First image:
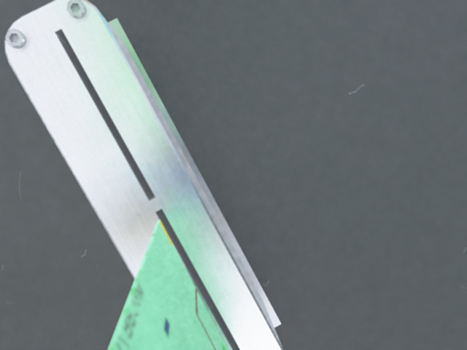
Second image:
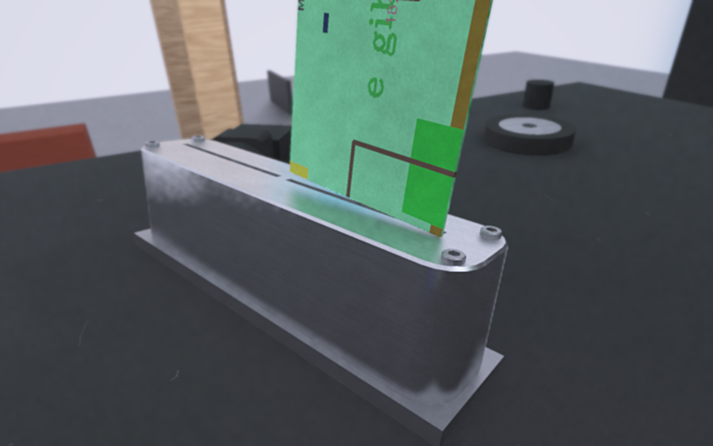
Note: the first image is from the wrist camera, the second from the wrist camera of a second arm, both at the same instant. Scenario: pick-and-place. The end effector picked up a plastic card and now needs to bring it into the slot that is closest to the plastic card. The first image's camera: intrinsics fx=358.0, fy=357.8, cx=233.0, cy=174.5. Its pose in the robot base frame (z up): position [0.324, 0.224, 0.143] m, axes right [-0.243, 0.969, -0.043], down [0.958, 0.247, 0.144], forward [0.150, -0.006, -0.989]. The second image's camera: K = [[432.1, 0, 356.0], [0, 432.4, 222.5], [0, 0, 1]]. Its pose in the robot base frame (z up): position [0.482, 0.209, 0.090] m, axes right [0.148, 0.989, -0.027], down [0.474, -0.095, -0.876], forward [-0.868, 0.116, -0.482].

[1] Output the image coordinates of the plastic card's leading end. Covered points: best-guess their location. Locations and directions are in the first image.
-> (198, 296)

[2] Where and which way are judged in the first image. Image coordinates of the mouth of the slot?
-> (201, 287)

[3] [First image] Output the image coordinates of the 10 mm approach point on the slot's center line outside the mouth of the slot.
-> (201, 300)

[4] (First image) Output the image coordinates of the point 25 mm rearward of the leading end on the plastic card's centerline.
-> (200, 344)

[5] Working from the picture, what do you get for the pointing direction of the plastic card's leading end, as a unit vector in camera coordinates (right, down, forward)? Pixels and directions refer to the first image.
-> [-0.11, -0.12, 0.99]

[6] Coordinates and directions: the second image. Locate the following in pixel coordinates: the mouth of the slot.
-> (355, 202)

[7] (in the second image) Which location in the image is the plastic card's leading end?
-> (356, 200)

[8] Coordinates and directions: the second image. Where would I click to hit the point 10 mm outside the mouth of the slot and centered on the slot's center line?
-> (358, 167)

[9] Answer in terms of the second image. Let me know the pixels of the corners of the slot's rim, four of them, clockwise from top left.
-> (285, 180), (290, 178), (446, 232), (442, 234)

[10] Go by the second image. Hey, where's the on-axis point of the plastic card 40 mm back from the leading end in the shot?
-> (374, 38)

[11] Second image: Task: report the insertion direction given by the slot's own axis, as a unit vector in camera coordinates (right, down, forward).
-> [-0.07, 0.92, 0.38]

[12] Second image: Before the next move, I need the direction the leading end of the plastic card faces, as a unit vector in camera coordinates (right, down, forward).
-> [-0.11, 0.91, 0.41]

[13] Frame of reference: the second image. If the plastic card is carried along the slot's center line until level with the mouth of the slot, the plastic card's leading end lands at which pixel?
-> (355, 205)

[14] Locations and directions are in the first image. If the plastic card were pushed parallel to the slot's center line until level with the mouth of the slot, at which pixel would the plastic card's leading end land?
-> (198, 294)

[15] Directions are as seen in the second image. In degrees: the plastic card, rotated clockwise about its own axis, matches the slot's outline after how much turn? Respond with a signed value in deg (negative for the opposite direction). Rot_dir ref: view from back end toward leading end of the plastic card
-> -2

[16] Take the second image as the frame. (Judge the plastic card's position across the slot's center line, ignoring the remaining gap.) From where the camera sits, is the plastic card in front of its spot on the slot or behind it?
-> in front

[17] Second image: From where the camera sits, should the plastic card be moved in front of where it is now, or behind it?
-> behind

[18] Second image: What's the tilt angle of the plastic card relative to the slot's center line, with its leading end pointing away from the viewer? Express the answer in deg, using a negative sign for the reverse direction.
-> 2

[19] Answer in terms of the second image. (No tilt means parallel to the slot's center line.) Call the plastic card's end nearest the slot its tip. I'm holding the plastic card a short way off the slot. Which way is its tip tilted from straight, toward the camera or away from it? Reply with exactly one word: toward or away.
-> away

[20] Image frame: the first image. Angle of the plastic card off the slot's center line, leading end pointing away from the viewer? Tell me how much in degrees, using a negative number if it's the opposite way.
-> -3

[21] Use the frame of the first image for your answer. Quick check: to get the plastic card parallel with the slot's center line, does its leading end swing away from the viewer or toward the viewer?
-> away
